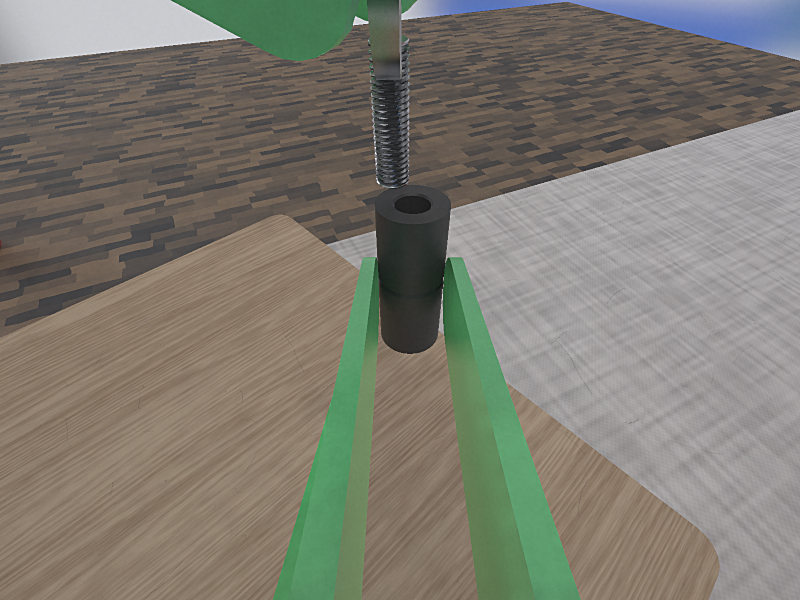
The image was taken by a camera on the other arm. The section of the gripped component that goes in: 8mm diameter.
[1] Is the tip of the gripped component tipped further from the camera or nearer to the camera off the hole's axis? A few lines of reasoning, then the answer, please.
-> If it were straight, the gripped component would be seen about 63° from end-on
It's seen about 60° from end-on
Its rear end leans 63 - 60 = 3° nearer to the camera, so its tip points further from the camera
=> Further

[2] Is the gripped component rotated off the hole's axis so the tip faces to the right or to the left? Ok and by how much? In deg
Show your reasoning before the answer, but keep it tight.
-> Tip at [392, 181]
30 mm back along its center line: [388, 33]
If it were straight, that would be at [390, 31]
The difference has a component of 2.1 px to the left
At about 5.38 px/mm, that's 2.1 / 5.38 = 0.4 mm
Its rear end leans asin(0.4 / 30) = 1° that way, so its tip points to the right
=> 1° right

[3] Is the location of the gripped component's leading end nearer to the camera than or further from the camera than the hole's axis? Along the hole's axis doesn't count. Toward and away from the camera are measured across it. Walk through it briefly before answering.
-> Tip at [392, 181], hole at [412, 203]
Gap along the axis ≈ 3.5 mm
Pushed straight in, it lands at [392, 194]
Its miss has a component of 8.6 px further from the camera
Scale that way ≈ 2.09 px/mm
Offset = 8.6 / 2.09 = 4.1 mm
=> Further

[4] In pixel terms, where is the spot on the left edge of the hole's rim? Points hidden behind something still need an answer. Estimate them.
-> [394, 203]

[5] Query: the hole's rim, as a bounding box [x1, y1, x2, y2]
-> [394, 194, 431, 212]

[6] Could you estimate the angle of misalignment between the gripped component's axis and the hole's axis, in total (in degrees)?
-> 3
